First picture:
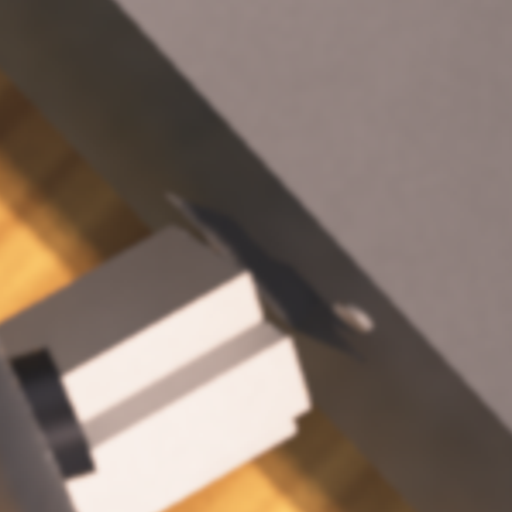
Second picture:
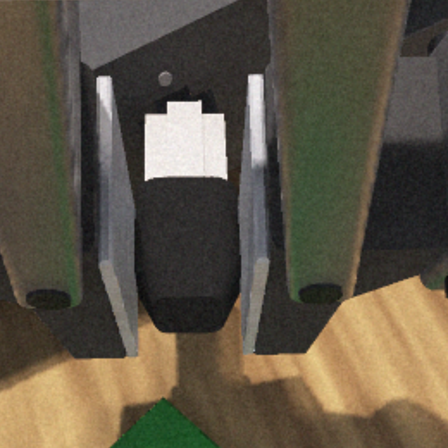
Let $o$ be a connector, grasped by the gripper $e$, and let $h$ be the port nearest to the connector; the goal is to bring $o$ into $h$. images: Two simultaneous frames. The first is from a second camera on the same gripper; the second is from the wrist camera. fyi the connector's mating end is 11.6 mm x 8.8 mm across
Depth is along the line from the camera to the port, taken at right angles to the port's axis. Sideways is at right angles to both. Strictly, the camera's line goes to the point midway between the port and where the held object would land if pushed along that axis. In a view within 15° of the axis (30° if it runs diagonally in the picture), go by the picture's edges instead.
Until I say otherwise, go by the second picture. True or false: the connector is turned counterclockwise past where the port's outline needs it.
False
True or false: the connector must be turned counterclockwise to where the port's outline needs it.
True
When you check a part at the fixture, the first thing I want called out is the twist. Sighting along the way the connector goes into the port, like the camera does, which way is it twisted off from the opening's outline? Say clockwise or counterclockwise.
clockwise
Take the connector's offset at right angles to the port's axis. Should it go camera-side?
No.
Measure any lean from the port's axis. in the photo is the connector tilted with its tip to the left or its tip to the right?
right
